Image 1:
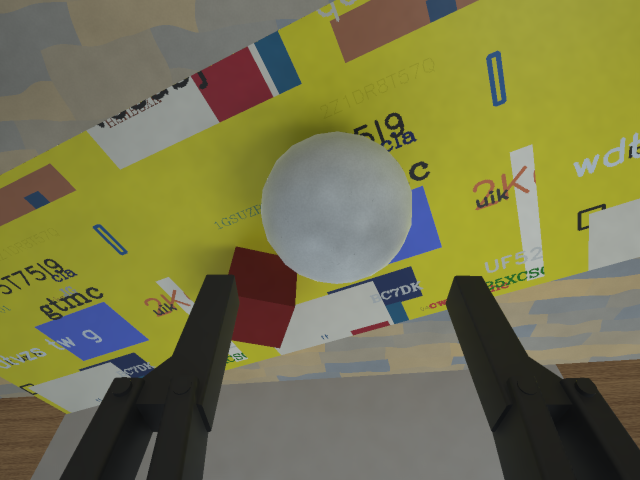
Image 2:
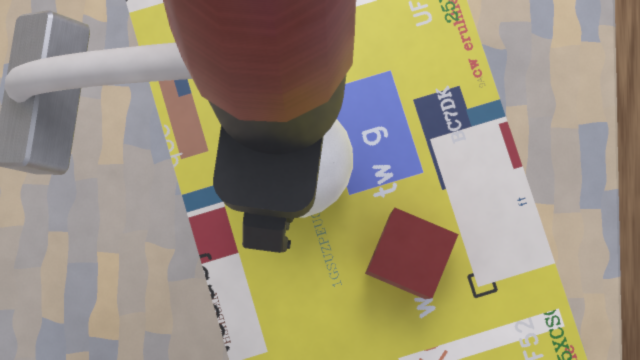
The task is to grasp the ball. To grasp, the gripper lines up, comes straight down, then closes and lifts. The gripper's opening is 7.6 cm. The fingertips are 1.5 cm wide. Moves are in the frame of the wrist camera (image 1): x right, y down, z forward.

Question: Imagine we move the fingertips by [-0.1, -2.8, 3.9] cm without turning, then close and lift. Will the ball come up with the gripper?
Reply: Yes.
